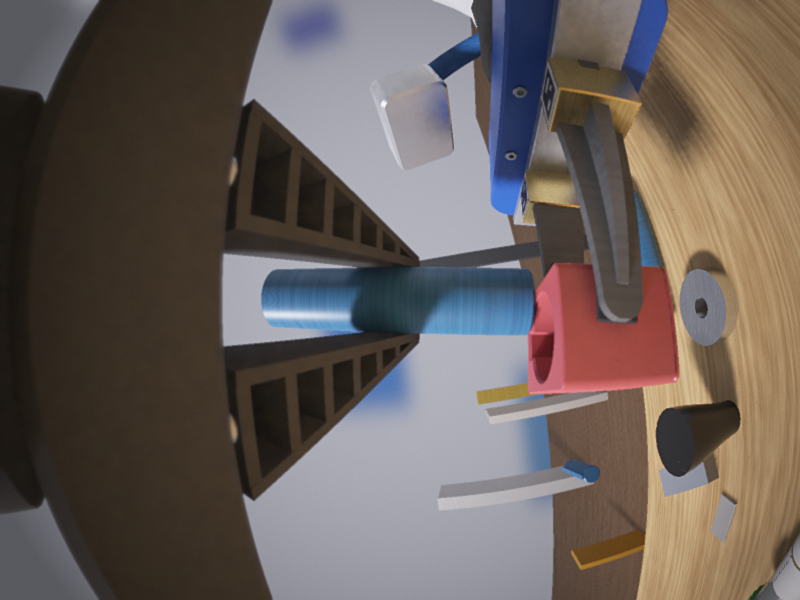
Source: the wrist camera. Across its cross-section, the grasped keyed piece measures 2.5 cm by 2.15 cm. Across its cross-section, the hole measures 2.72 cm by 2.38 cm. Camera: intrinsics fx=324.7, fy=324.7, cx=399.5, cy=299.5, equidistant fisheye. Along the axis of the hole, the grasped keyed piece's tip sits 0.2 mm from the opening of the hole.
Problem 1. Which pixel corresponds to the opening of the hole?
[541, 337]
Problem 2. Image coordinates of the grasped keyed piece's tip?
[528, 302]
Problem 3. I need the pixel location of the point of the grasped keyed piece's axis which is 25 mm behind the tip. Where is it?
[451, 300]
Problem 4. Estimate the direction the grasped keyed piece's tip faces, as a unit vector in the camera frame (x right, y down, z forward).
[0.98, 0.01, -0.18]
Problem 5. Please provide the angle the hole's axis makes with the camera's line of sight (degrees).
75
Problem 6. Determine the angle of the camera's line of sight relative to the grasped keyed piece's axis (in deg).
78
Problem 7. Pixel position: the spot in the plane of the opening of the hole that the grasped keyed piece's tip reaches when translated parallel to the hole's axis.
[529, 302]
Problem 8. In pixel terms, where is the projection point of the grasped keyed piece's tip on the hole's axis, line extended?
[540, 337]
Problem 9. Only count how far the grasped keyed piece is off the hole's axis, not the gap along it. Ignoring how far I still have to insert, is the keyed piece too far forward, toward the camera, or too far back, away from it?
It's too far back.
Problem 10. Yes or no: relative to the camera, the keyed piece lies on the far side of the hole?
Yes
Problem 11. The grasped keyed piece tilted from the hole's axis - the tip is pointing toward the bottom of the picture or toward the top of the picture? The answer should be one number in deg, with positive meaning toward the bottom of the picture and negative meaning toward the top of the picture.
0
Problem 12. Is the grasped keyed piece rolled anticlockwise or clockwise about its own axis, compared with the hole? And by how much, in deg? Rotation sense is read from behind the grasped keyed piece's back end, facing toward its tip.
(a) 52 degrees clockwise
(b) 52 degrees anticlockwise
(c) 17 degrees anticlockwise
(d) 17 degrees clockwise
d
